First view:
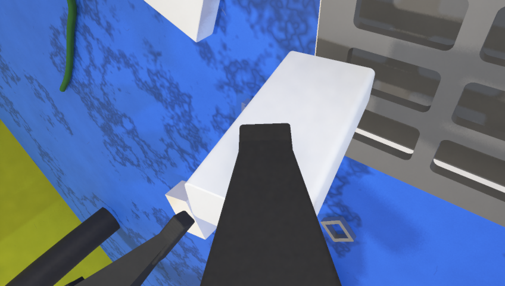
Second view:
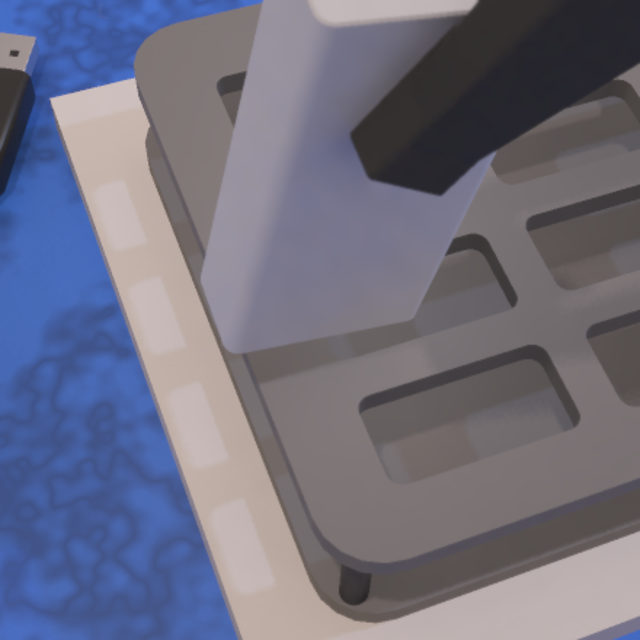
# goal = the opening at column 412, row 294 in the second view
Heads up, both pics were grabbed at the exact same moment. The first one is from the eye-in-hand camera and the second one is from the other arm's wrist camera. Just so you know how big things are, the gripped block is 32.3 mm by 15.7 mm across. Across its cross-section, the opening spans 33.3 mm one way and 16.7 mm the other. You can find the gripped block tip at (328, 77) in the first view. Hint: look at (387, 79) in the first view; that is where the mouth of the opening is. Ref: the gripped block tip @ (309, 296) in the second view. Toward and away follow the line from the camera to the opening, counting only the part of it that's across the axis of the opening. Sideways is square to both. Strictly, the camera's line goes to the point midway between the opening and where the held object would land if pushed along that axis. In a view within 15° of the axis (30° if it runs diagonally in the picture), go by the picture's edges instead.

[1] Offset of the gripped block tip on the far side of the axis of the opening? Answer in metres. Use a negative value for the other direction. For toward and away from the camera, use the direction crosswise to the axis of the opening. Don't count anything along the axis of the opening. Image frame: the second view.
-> -0.009

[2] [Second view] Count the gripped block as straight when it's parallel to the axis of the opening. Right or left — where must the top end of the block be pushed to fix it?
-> It must be pushed to the left.

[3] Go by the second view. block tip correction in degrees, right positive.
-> 11

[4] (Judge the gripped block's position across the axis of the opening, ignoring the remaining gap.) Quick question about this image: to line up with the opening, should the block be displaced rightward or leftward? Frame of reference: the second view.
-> It should be displaced rightward.

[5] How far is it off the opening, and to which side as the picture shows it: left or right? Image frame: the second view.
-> 17 mm to the left

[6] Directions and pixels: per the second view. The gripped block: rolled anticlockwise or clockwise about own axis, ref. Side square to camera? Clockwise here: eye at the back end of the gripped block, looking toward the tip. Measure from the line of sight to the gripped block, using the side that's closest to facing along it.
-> anticlockwise

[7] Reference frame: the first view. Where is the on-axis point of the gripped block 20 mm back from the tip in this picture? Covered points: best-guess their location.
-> (308, 108)

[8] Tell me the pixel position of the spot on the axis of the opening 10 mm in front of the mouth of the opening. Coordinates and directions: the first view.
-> (376, 92)

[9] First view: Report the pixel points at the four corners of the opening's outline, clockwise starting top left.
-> (348, 45), (443, 73), (427, 114), (342, 84)

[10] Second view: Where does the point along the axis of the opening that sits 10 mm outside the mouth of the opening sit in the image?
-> (417, 259)

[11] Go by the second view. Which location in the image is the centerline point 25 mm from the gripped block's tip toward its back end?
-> (344, 199)

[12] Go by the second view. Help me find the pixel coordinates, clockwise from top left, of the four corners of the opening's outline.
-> (301, 282), (482, 230), (522, 305), (337, 363)

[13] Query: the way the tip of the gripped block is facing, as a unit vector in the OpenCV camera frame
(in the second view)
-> [-0.24, 0.48, 0.84]

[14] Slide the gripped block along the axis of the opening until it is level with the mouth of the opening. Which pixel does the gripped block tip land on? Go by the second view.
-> (308, 329)

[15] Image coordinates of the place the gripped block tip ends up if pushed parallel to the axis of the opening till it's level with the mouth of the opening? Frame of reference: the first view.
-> (340, 66)
